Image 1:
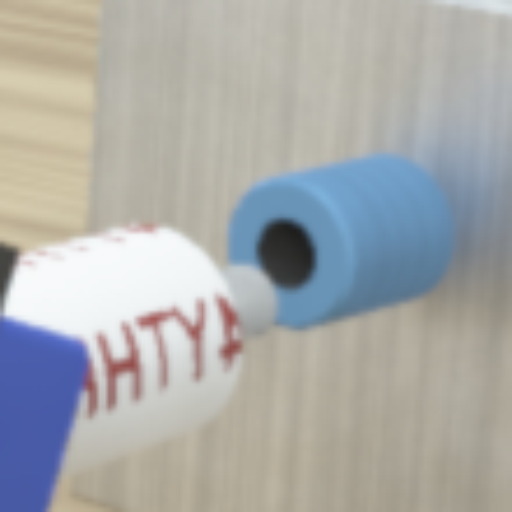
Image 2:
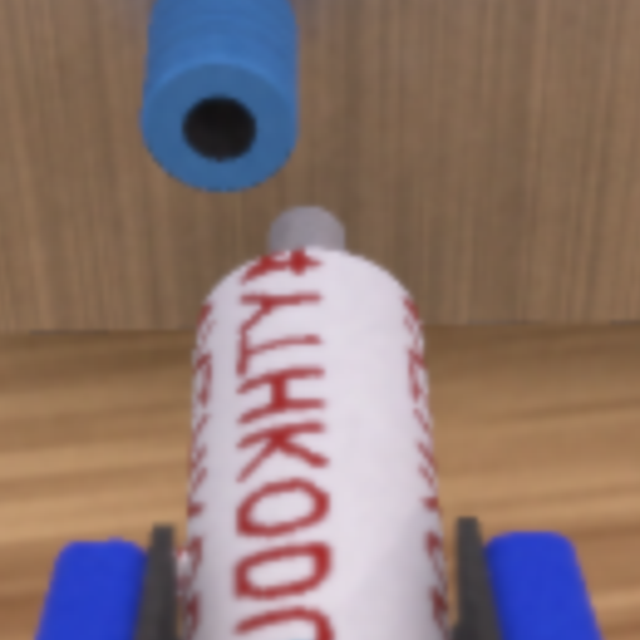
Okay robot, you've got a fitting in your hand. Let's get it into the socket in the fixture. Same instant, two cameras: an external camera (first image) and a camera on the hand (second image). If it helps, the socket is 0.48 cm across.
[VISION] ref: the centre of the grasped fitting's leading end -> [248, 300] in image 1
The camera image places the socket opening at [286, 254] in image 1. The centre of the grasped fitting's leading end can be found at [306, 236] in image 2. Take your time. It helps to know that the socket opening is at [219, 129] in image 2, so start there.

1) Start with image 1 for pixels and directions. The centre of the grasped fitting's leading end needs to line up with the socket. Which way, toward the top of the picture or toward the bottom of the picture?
up

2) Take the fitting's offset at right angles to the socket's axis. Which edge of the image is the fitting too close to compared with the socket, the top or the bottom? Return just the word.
bottom

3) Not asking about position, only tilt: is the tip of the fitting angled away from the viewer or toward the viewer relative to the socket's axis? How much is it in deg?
0°

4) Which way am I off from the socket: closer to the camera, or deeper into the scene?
Closer to the camera.

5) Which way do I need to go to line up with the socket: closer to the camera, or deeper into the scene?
Deeper into the scene.
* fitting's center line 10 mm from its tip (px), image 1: [147, 332]
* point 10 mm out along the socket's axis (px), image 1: [192, 277]
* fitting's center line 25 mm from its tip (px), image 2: [314, 543]
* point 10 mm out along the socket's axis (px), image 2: [216, 222]
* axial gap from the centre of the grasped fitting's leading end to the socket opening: 11.5 mm
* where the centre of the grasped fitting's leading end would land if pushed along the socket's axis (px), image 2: [304, 128]
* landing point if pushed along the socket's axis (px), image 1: [356, 272]

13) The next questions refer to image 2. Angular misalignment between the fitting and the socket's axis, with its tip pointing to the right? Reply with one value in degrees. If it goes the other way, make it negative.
0
